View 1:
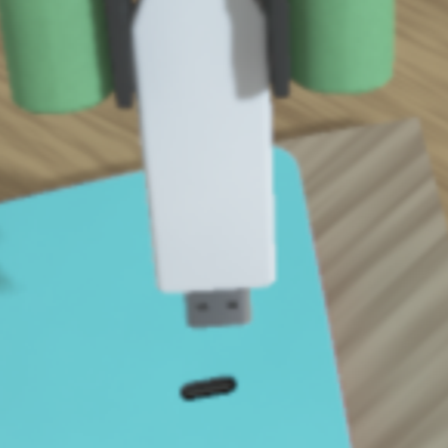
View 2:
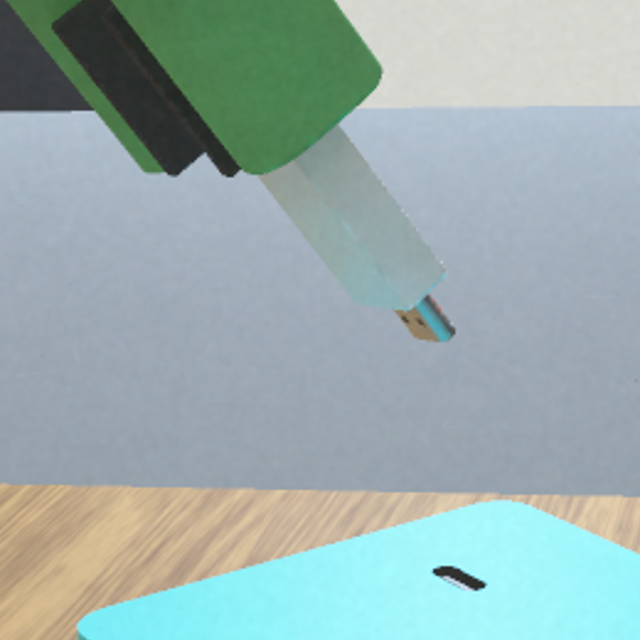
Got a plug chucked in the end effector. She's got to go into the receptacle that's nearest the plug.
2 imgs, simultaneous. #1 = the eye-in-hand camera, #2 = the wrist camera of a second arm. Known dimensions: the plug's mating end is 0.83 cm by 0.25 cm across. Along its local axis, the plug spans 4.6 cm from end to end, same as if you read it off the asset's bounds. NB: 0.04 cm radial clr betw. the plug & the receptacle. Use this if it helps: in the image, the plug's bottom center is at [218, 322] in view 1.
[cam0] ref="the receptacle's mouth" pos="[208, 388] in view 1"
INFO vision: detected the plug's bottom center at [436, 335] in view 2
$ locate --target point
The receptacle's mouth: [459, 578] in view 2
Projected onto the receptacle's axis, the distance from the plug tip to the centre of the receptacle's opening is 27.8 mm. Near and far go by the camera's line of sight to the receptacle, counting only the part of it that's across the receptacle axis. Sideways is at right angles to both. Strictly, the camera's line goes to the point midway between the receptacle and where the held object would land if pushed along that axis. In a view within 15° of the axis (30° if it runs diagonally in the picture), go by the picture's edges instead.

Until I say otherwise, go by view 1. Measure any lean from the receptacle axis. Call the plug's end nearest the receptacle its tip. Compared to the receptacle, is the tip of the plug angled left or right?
Left.
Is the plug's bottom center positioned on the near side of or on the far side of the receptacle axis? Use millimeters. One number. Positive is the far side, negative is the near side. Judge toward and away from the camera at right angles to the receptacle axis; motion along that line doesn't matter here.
-3.7
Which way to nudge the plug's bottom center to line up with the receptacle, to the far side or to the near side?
Far side
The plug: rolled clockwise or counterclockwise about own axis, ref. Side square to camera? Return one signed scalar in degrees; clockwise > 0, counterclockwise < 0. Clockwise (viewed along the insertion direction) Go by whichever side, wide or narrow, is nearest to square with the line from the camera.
0
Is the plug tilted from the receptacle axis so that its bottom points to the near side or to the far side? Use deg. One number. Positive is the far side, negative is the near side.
-29
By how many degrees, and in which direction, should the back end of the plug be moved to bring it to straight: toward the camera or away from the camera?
29°, toward the camera
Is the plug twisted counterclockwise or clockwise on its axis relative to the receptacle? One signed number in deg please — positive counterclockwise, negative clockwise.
-2
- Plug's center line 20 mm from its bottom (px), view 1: [208, 178]
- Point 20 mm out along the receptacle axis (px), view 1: [181, 339]
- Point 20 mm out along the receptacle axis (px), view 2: [452, 414]
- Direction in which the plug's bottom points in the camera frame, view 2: [0.51, 0.76, 0.40]
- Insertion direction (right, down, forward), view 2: [0.01, 0.97, 0.22]
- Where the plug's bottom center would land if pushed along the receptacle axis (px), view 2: [445, 559]
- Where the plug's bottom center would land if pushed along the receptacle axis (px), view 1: [249, 393]
